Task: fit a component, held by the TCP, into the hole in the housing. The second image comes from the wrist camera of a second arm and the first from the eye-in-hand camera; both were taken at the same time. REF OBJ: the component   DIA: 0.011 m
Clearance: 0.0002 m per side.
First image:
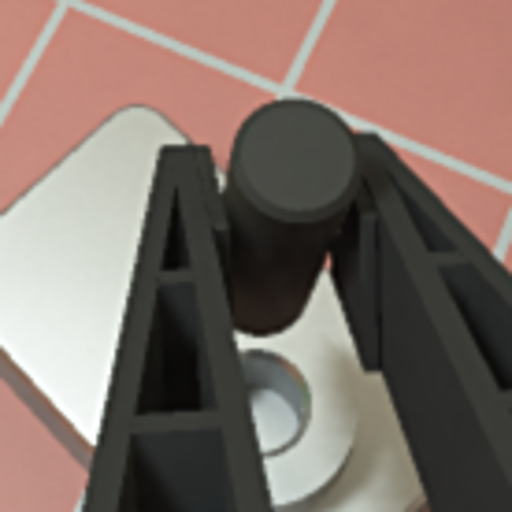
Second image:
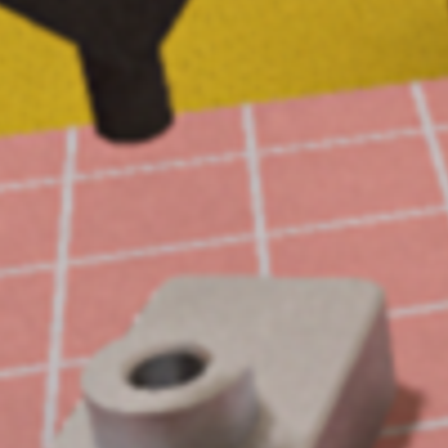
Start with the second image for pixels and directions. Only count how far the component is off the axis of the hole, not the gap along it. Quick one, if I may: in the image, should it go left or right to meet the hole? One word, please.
left
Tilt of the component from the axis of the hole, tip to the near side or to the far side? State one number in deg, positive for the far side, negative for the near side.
4
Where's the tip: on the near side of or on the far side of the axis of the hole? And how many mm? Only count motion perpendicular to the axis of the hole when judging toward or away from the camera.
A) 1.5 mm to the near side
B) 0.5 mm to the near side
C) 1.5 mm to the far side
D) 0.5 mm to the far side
C
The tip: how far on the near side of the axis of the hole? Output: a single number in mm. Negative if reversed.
-1.5
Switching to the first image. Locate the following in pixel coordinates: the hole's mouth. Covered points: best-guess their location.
(257, 403)
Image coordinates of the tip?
(257, 286)
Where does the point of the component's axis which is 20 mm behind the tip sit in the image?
(274, 229)
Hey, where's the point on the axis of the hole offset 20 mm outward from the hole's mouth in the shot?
(260, 357)
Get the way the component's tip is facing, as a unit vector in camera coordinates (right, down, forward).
[0.02, 0.47, 0.88]
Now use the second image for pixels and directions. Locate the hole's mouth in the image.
(166, 365)
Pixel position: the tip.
(136, 128)
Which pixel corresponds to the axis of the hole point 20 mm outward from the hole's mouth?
(143, 246)
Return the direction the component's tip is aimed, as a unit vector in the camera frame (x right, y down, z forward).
[0.03, 0.84, 0.54]
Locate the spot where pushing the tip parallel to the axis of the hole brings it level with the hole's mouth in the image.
(179, 358)
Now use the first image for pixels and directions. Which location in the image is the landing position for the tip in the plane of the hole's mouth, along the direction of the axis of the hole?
(251, 382)
